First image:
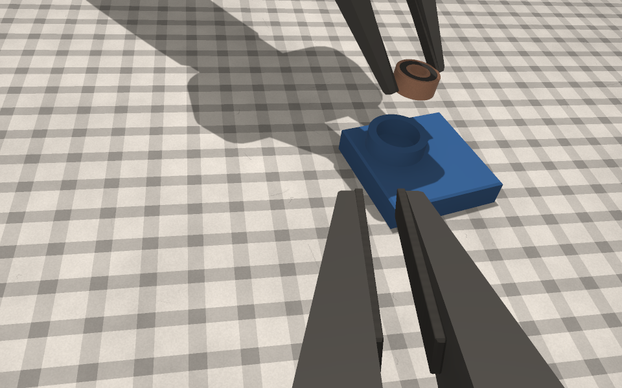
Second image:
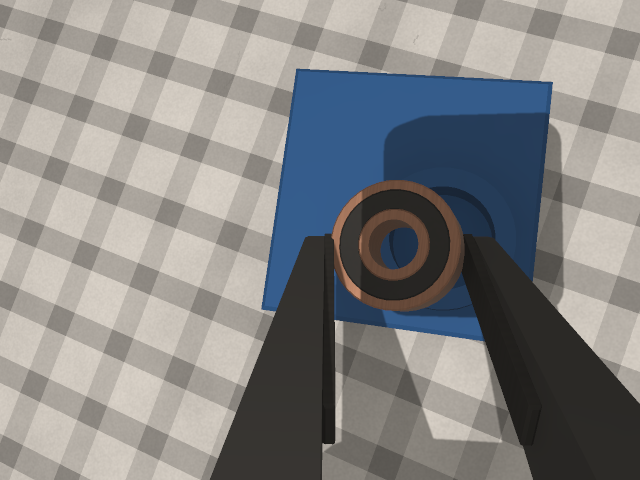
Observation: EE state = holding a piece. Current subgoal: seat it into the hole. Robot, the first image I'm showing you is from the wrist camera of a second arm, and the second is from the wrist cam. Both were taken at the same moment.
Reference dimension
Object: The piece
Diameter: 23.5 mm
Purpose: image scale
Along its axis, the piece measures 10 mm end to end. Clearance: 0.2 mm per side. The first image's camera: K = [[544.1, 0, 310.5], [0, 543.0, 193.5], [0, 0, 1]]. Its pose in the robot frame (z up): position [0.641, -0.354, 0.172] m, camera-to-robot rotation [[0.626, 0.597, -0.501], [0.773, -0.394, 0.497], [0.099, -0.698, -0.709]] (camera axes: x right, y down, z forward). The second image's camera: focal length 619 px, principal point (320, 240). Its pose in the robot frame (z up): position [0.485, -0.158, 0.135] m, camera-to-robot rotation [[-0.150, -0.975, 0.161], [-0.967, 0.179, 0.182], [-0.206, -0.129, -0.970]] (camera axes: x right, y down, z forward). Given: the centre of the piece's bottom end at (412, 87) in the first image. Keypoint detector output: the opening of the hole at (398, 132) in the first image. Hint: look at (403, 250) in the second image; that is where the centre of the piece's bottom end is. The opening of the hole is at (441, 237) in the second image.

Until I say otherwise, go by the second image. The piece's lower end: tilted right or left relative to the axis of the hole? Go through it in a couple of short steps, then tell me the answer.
Lower end at (403, 250)
10 mm back along its center line: (393, 244)
If it were straight, that would be at (399, 243)
The difference has a component of 5.6 px left
At about 5.66 px/mm, that's 5.6 / 5.66 = 1.0 mm
Its tail end leans asin(1.0 / 10) = 6° that way, so its lower end points right
Final answer: right
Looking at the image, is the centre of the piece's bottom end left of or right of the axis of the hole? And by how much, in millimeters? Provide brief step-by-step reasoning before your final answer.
Lower end at (403, 250), hole at (441, 237)
Gap along the axis ≈ 23.7 mm
Pushed straight in, it lands at (411, 261)
Its miss has a component of 30.8 px left
Scale that way ≈ 4.42 px/mm
Offset = 30.8 / 4.42 = 7.0 mm
Final answer: 7.0 mm left
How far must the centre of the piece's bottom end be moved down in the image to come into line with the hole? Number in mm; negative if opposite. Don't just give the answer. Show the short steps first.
Lower end at (403, 250), hole at (441, 237)
Gap along the axis ≈ 23.7 mm
Pushed straight in, it lands at (411, 261)
Its miss has a component of 23.7 px down in the image
Scale that way ≈ 4.33 px/mm
Offset = 23.7 / 4.33 = 5.5 mm
Final answer: -5.5
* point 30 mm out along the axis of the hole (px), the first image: (411, 86)
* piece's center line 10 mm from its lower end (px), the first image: (418, 71)
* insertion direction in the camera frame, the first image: [-0.10, 0.70, 0.71]
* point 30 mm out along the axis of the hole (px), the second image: (438, 215)
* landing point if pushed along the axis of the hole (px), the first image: (402, 123)
